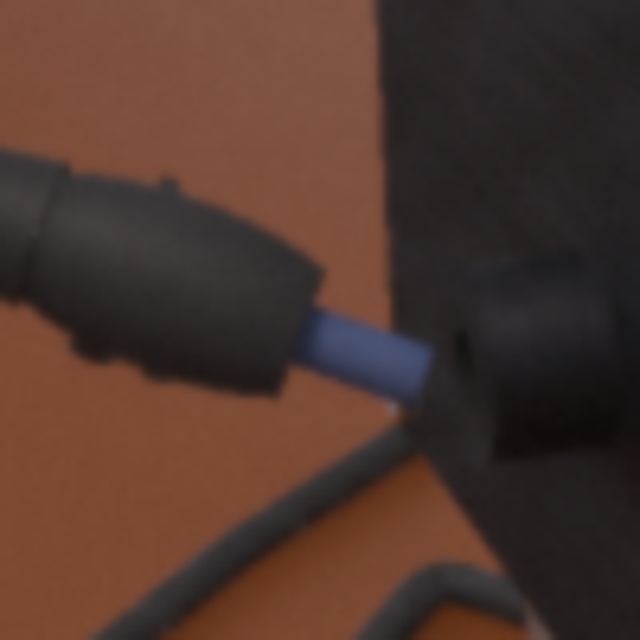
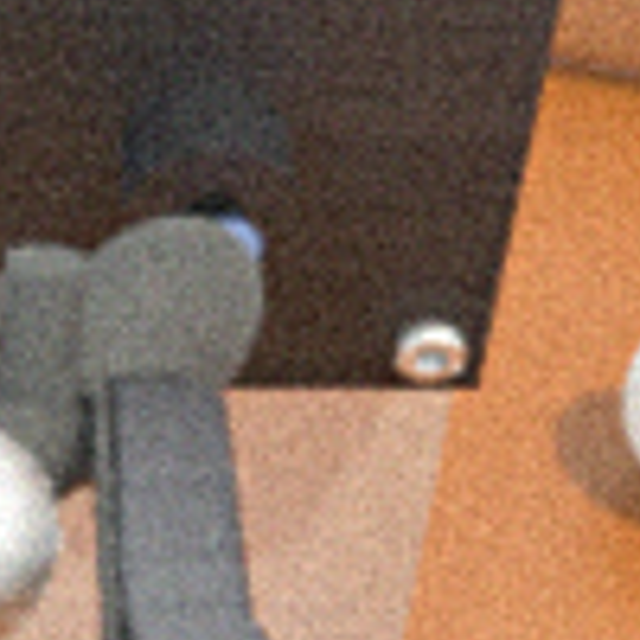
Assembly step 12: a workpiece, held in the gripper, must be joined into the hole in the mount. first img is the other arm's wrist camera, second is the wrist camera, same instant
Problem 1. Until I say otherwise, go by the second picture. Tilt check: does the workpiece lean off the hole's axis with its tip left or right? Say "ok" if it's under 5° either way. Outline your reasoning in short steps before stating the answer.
Tip at (232, 246)
30 mm back along its center line: (101, 376)
If it were straight, that would be at (274, 537)
The difference has a component of 147.3 px left
At about 15.11 px/mm, that's 147.3 / 15.11 = 9.7 mm
Its tail end leans asin(9.7 / 30) = 19° that way, so its tip points right
Answer: right

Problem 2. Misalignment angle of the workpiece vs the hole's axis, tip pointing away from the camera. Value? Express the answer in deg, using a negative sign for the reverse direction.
+26
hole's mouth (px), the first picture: (465, 366)
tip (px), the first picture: (422, 379)
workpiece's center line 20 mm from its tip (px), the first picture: (154, 278)
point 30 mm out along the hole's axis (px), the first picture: (47, 424)
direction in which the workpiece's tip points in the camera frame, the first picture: [0.92, 0.34, -0.18]
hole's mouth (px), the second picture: (212, 218)
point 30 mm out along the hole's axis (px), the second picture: (249, 498)
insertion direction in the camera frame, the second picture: [0.00, -0.63, 0.78]
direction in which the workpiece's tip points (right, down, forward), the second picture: [0.39, -0.26, 0.88]
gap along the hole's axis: 3.5 mm
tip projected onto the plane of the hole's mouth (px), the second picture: (228, 218)
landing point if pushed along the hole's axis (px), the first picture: (470, 373)
